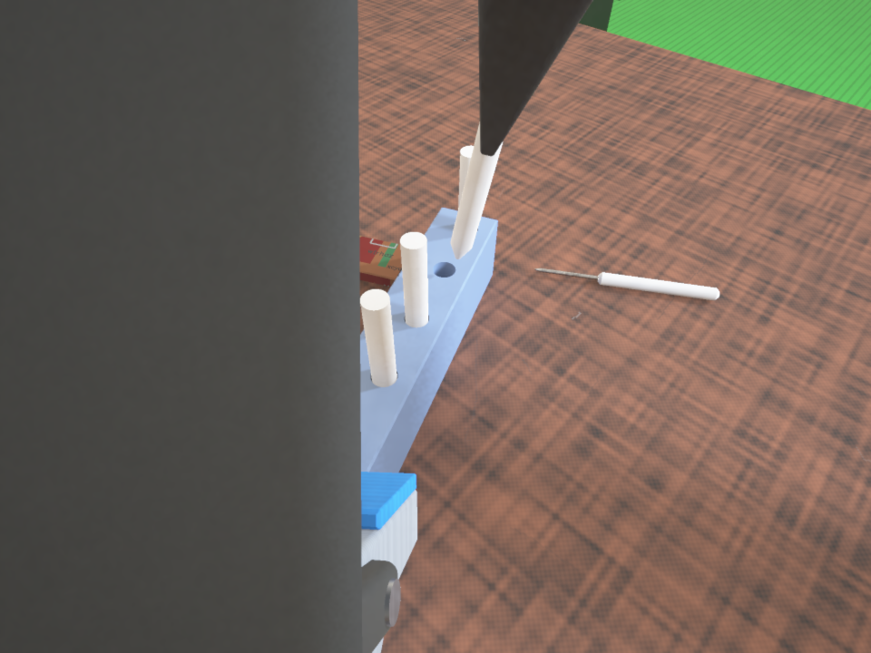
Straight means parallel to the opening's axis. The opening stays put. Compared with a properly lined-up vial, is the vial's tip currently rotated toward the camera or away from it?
The tip is rotated 5° away from the camera.

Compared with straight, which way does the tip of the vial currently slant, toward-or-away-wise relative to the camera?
Away from the camera

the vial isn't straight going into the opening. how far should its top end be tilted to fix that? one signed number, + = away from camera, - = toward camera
+5°

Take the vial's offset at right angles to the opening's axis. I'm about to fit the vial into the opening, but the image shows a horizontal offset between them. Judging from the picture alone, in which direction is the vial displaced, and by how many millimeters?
Right, 5 mm.

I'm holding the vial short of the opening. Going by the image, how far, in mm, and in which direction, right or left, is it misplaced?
5 mm, right

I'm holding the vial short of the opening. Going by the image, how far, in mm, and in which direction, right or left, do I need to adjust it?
5 mm, left

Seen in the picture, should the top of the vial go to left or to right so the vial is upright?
left
